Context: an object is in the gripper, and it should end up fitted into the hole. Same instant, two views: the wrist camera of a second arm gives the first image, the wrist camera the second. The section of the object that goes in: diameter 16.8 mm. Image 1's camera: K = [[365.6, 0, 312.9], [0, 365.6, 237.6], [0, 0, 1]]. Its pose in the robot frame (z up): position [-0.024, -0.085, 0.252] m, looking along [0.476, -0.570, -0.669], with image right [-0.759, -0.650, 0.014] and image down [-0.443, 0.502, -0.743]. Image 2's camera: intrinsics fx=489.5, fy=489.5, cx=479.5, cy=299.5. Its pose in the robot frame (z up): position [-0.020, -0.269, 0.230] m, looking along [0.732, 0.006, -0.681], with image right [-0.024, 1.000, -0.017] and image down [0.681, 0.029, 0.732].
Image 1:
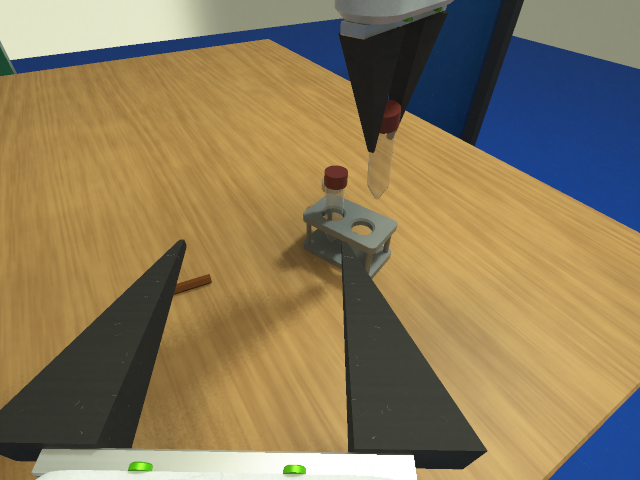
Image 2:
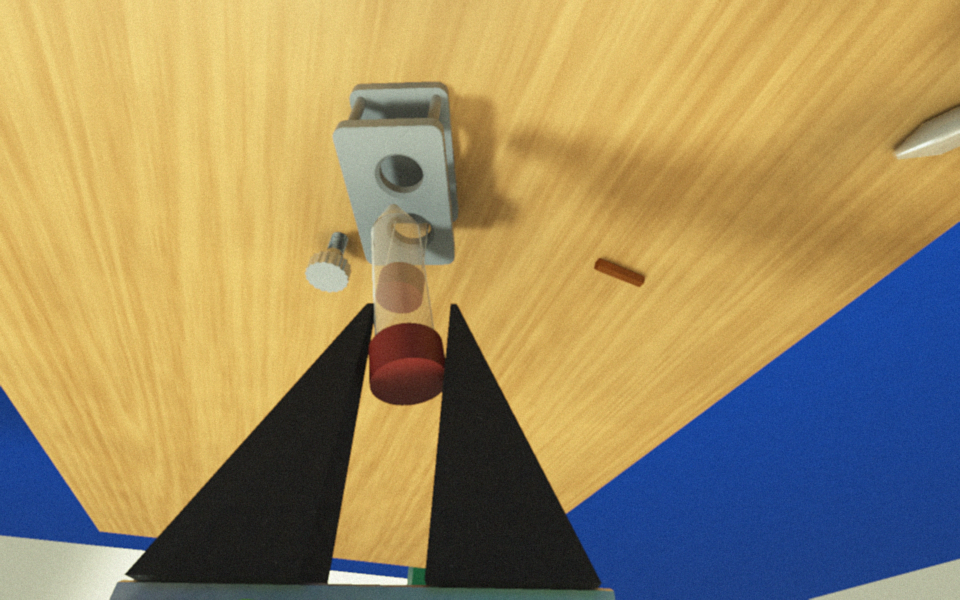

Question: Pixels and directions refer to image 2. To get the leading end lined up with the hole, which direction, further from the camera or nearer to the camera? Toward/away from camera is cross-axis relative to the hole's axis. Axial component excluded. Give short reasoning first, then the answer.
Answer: Image 2: leading end at (393, 208), hole at (400, 177)
Image 1: leading end at (376, 197), hole at (362, 226)
Let g be the gap along the axis, d the offset away from image 2's camera, and s the offset to the right in image 2
s ≈ -0.1 mm
In image 2 it looks 11.9 mm out along the axis: 0.56 g + 0.83 d = 11.9
In image 1 it looks 8.5 mm across the axis (right is positive): -0.69 d - 0.72 s = 8.5
Solving: g = 39.4 mm, d = -12.2 mm
So: further

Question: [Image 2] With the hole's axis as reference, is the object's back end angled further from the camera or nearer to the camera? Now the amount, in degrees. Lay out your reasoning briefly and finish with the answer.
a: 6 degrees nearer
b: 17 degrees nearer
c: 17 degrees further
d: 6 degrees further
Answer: Leading end at (393, 208)
50 mm back along its center line: (402, 301)
If it were straight, that would be at (370, 308)
The difference has a component of 10.7 px nearer to the camera
At about 2.19 px/mm, that's 10.7 / 2.19 = 4.9 mm
Its back end leans asin(4.9 / 50) = 6° that way, so its leading end points further from the camera
So: a

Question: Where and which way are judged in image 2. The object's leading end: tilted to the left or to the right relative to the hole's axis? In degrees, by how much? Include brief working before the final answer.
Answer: Leading end at (393, 208)
50 mm back along its center line: (402, 301)
If it were straight, that would be at (370, 308)
The difference has a component of 28.6 px to the right
At about 3.37 px/mm, that's 28.6 / 3.37 = 8.5 mm
Its back end leans asin(8.5 / 50) = 10° that way, so its leading end points to the left
So: left, 10 degrees
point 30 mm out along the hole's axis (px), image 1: (365, 198)
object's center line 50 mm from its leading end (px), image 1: (381, 146)
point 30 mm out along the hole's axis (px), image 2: (391, 218)
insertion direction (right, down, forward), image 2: [0.02, -0.73, 0.68]
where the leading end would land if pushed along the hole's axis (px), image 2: (406, 153)
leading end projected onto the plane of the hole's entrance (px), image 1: (371, 233)

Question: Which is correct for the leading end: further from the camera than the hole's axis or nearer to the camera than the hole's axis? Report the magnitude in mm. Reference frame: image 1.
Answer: nearer, 8.5 mm

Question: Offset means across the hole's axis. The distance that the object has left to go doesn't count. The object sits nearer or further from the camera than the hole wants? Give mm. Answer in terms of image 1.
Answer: Nearer, 8.5 mm.
